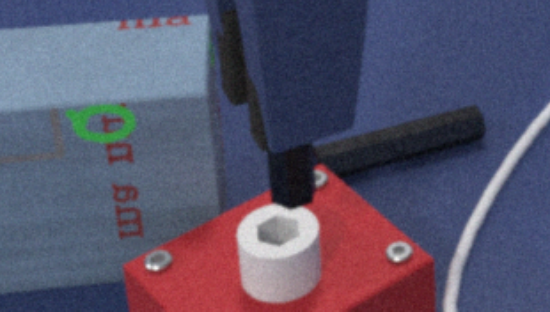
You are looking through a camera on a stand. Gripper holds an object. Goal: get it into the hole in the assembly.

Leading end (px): (294, 196)
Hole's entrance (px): (278, 230)
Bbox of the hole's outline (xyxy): [256, 215, 299, 245]
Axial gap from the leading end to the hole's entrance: 14.2 mm
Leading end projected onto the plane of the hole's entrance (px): (298, 249)
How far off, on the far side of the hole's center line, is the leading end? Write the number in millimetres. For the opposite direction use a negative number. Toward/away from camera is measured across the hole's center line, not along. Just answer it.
-6.4
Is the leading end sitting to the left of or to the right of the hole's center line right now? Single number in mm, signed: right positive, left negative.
3.8
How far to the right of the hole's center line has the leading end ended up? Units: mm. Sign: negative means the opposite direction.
3.8
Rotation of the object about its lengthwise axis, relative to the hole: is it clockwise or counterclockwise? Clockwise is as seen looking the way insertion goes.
Clockwise
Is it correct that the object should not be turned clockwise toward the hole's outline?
Yes
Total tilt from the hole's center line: 1°
